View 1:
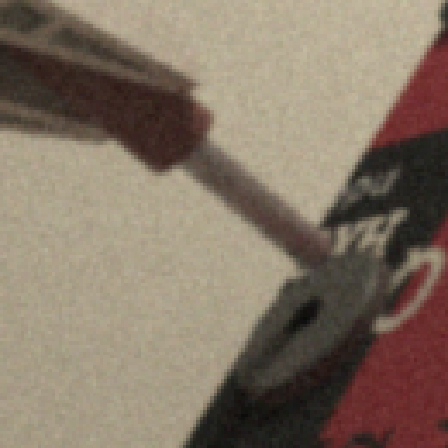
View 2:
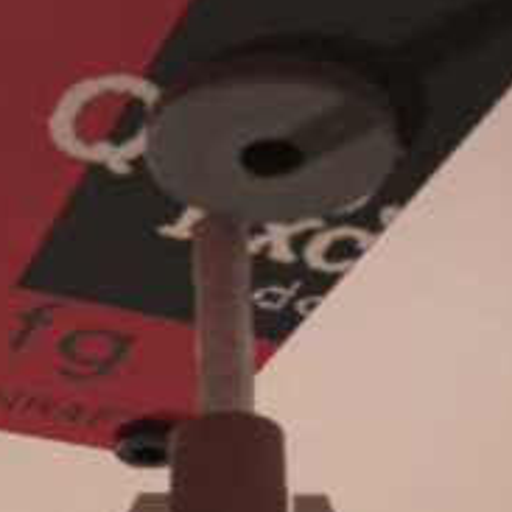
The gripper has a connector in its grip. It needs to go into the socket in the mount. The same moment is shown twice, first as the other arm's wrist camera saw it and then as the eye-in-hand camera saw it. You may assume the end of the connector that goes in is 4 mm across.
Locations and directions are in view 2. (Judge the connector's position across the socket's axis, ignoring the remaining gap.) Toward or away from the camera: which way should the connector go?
Toward the camera
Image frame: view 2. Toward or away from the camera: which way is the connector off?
Away from the camera
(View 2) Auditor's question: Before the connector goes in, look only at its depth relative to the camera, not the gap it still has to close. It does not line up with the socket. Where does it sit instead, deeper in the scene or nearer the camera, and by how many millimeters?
Deeper in the scene, 4.1 mm
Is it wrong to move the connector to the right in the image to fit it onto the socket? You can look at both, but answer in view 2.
No
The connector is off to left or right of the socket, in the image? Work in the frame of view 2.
Left
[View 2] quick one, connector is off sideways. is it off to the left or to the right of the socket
to the left
